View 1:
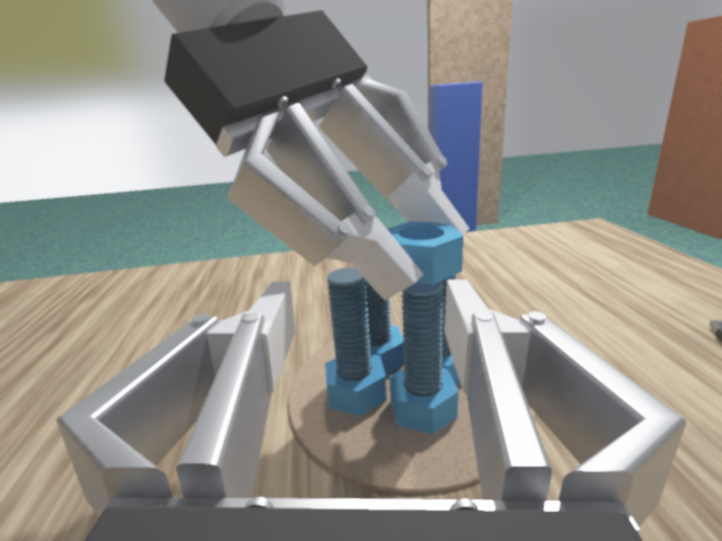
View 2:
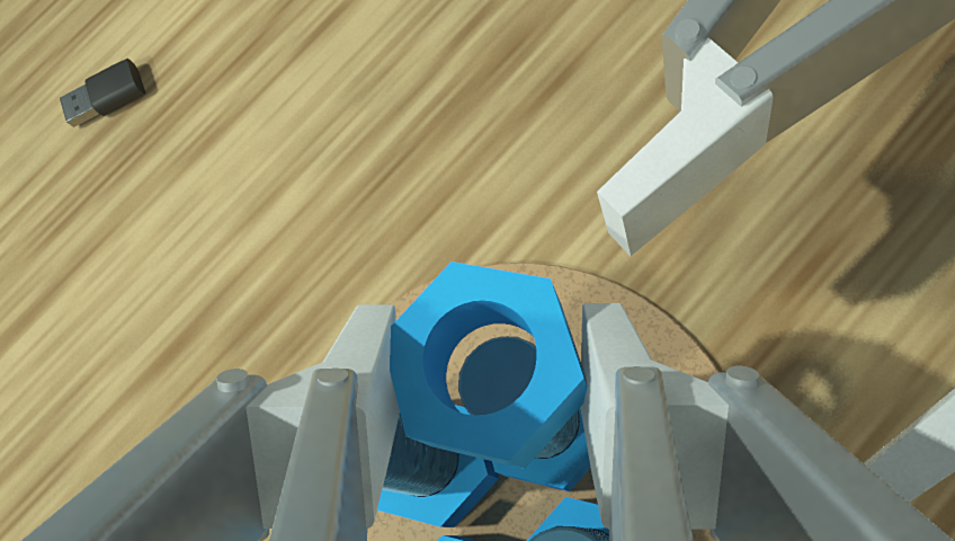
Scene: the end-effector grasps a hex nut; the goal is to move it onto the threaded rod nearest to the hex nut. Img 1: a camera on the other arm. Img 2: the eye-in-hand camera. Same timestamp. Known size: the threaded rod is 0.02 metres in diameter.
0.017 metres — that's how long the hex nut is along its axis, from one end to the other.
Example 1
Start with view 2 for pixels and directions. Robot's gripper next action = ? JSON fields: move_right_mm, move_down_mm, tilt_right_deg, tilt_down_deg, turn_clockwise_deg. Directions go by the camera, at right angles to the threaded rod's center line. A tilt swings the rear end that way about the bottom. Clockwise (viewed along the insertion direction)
{"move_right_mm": 0.0, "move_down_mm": -0.1, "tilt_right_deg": 0, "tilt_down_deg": 0, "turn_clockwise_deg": 0}
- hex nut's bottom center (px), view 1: (421, 267)
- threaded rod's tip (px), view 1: (421, 283)
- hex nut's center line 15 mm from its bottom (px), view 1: (421, 236)
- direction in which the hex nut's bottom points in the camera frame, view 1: [0.06, 0.92, 0.38]
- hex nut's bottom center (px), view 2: (497, 374)
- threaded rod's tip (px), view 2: (504, 381)
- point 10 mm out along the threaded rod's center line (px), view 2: (495, 372)
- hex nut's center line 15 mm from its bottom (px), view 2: (481, 358)
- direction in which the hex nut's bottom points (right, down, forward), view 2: [0.21, 0.30, 0.93]
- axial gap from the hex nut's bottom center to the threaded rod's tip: 8.0 mm
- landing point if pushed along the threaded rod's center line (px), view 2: (504, 382)
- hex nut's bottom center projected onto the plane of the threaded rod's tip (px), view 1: (421, 283)
